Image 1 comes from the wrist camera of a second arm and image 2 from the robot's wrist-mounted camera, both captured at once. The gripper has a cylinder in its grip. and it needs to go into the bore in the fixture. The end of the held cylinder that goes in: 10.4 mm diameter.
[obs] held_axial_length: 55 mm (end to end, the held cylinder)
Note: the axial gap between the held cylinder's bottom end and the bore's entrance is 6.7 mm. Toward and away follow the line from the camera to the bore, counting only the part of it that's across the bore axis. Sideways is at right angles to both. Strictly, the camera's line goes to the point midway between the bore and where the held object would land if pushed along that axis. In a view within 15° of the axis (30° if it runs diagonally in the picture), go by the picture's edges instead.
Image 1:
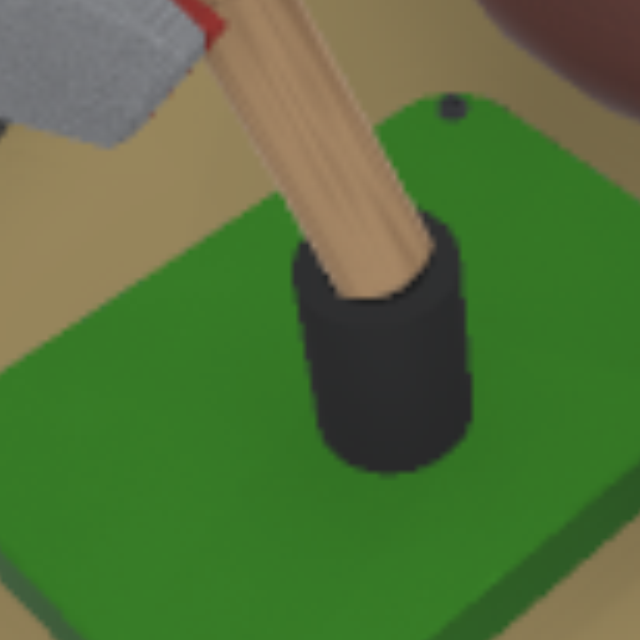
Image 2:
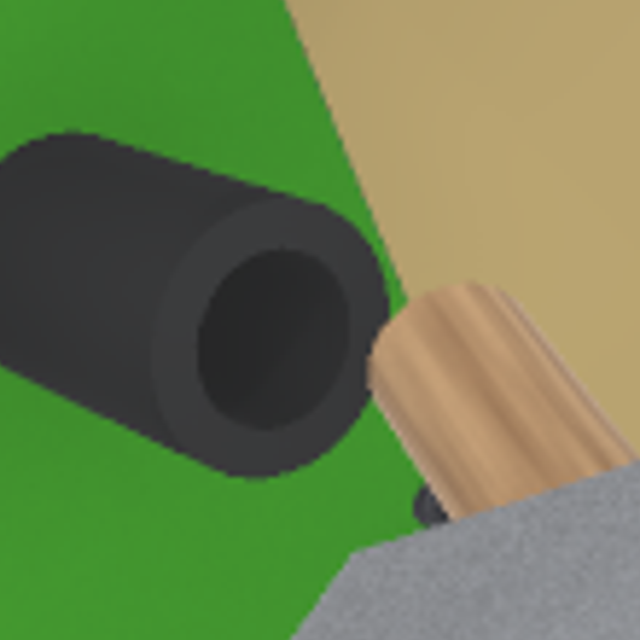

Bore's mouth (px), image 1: (376, 263)
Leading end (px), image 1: (387, 271)
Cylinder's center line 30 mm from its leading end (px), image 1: (248, 21)
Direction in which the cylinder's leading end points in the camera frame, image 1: [0.37, 0.79, 0.49]
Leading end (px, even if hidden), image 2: (445, 349)
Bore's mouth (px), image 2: (275, 339)
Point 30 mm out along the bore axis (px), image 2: (629, 465)
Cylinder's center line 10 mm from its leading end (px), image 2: (508, 439)
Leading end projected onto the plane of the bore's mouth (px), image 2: (376, 326)
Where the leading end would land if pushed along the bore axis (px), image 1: (393, 316)

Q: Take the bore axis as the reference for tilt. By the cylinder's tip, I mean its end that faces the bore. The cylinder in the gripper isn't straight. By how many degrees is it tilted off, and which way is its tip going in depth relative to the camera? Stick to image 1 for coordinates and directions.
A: 15.3°, tip toward the camera

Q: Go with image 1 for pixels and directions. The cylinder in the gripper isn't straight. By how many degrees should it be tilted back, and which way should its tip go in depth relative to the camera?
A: 15.3°, tip away from the camera

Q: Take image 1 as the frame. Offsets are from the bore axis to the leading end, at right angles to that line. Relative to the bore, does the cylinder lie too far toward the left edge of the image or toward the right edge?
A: It lies too far toward the right edge.

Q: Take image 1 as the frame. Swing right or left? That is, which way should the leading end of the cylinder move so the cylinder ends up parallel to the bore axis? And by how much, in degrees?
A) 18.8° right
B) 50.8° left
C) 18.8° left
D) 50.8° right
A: C

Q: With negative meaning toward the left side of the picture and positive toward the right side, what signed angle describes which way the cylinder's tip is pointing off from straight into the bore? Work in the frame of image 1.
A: +18.8°

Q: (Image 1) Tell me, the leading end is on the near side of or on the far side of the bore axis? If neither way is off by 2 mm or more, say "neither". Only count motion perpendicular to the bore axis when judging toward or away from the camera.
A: Near side
